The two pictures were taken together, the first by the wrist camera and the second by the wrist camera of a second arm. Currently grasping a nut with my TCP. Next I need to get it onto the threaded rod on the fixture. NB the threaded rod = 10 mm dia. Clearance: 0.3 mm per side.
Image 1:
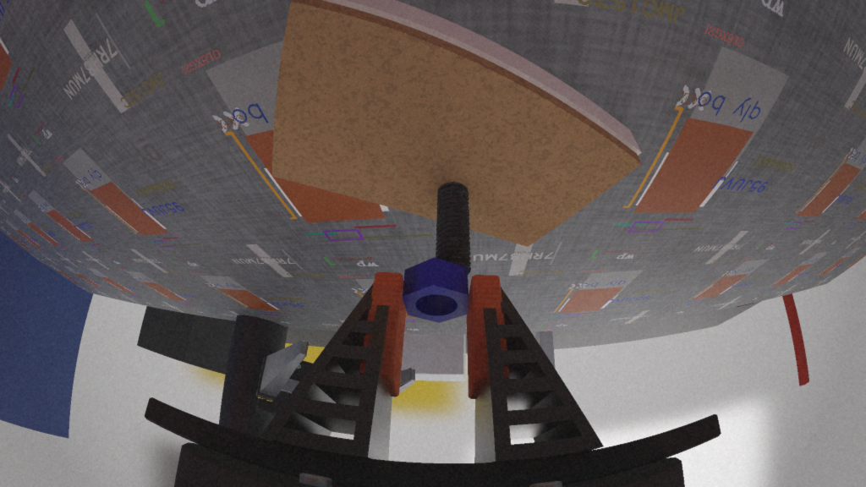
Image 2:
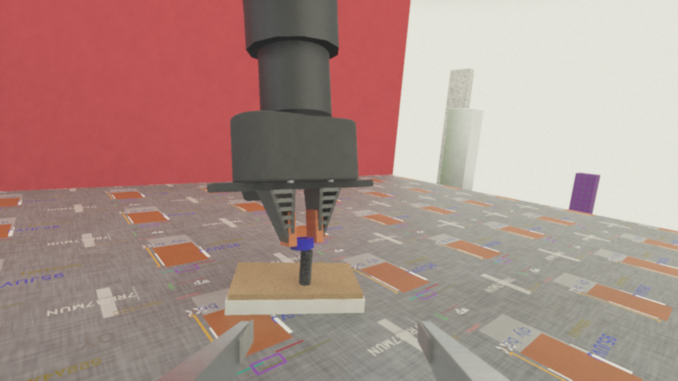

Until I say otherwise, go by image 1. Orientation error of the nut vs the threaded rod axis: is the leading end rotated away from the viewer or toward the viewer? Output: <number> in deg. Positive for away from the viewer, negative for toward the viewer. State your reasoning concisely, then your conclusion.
If it were straight, the nut would be seen about 67° from end-on
It's seen about 54° from end-on
Its tail end leans 67 - 54 = 13° toward the viewer, so its leading end points away from the viewer
Answer: 13
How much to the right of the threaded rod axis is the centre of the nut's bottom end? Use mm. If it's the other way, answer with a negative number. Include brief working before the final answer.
Leading end at (437, 278), threaded rod at (452, 271)
Gap along the axis ≈ 2.1 mm
Pushed straight on, it lands at (437, 271)
Its miss has a component of 15.5 px to the left
Scale that way ≈ 3.71 px/mm
Offset = 15.5 / 3.71 = 4.2 mm
Answer: -4.2
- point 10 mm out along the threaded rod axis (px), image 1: (452, 307)
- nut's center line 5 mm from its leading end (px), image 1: (436, 294)
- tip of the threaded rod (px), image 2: (306, 250)
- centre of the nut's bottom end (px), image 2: (302, 248)
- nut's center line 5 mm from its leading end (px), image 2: (301, 242)
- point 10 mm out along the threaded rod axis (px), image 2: (307, 238)
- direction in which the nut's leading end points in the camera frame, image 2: [0.05, 1.00, -0.01]
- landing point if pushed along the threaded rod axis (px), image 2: (302, 251)
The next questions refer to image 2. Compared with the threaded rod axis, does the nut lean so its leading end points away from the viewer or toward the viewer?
toward
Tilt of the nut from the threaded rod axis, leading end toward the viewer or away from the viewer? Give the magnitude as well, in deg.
toward, 11°
